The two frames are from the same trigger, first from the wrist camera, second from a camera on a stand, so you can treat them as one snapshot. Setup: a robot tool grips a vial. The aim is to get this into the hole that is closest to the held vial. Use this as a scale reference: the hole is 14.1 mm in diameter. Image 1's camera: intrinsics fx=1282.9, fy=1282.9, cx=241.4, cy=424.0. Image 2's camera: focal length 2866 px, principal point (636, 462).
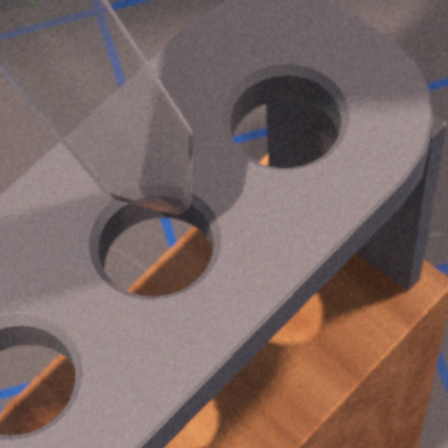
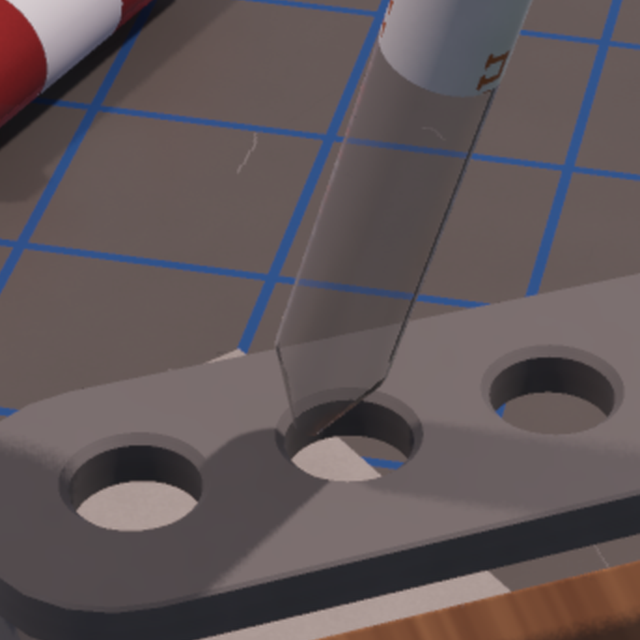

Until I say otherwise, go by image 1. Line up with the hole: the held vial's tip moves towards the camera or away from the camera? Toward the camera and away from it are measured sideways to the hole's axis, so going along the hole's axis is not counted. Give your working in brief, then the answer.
Image 1: lower end at (179, 202), hole at (155, 241)
Image 2: lower end at (307, 425), hole at (349, 433)
Let g be the gap along the axis, d the offset away from image 1's camera, and s the offset to the right in image 1
s ≈ 3.7 mm
In image 1 it looks 3.9 mm out along the axis: 0.52 g + 0.85 d - 0.02 s = 3.9
In image 2 it looks 0.9 mm out along the axis: 0.77 g - 0.6 d + 0.21 s = 0.9
Solving: g = 2.6 mm, d = 3.1 mm
=> Towards
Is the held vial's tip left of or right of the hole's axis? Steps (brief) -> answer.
Lower end at (179, 202), hole at (155, 241)
Gap along the axis ≈ 2.6 mm
Pushed straight in, it lands at (181, 214)
Its miss has a component of 30.4 px right
Scale that way ≈ 8.22 px/mm
Offset = 30.4 / 8.22 = 3.7 mm
=> Right
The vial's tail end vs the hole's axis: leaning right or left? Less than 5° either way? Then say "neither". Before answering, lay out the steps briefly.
Lower end at (179, 202)
30 mm back along its center line: (67, 53)
If it were straight, that would be at (151, 37)
The difference has a component of 85.7 px left
At about 10.09 px/mm, that's 85.7 / 10.09 = 8.5 mm
Its tail end leans asin(8.5 / 30) = 16° that way, so its lower end points right
=> Left
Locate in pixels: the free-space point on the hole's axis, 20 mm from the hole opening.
(134, 144)
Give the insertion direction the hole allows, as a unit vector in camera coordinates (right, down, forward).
[0.04, 0.38, 0.92]
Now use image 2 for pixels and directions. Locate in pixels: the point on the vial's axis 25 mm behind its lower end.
(366, 260)
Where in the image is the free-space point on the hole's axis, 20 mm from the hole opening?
(347, 284)
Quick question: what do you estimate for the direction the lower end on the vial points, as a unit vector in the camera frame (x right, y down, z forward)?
[-0.32, 0.66, 0.68]
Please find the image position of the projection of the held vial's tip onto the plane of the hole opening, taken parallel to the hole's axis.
(307, 443)
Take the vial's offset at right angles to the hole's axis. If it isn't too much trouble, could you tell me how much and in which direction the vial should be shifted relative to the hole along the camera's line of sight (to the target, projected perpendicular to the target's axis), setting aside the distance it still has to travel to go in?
1.6 mm away from the camera
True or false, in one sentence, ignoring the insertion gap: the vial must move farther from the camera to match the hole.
True, it must move farther from the camera.
